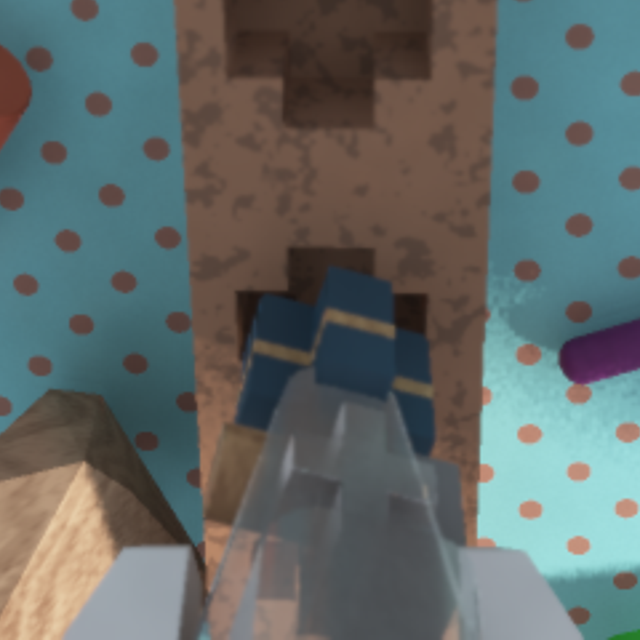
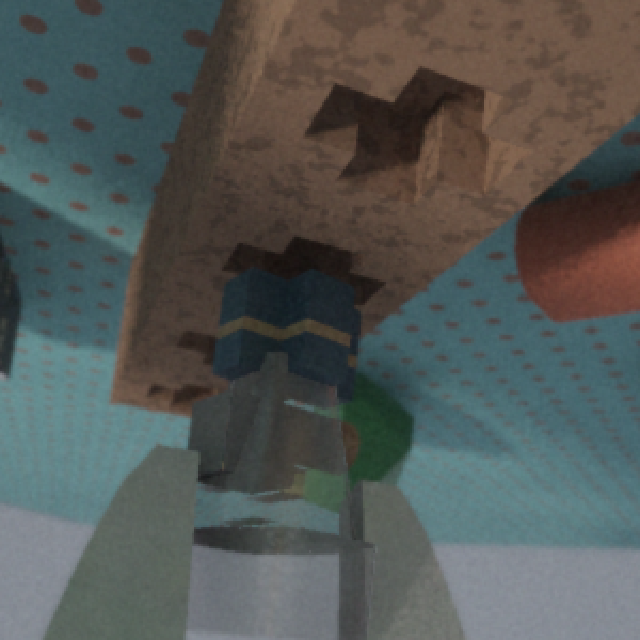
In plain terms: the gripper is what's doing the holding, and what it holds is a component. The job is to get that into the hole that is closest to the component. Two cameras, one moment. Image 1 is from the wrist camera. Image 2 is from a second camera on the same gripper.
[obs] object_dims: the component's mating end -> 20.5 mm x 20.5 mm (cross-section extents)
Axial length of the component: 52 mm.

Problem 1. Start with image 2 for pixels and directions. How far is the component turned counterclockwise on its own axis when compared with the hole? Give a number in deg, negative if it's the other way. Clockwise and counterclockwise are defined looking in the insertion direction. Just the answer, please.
-16

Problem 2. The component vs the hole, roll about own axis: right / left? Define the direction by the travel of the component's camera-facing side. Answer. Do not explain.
right

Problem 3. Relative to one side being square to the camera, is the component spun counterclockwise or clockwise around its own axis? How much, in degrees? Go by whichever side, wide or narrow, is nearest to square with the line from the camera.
clockwise, 32°

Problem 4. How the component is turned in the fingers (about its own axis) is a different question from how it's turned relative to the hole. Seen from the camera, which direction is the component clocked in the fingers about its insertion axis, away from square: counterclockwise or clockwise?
clockwise

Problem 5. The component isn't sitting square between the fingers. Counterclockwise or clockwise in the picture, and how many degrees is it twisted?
Clockwise, 18°

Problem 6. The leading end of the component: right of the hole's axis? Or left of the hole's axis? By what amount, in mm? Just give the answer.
left, 1.0 mm
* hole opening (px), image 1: (331, 328)
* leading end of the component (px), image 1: (336, 338)
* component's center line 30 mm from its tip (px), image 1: (327, 582)
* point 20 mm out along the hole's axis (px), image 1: (325, 469)
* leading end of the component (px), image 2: (295, 295)
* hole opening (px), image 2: (304, 276)
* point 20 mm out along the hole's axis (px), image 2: (289, 401)
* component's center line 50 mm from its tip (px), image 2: (255, 622)
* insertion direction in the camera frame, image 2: [0.10, -0.98, 0.17]
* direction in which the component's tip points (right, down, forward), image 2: [0.10, -0.98, 0.17]
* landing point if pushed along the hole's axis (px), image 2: (297, 277)
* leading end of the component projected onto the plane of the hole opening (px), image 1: (337, 320)
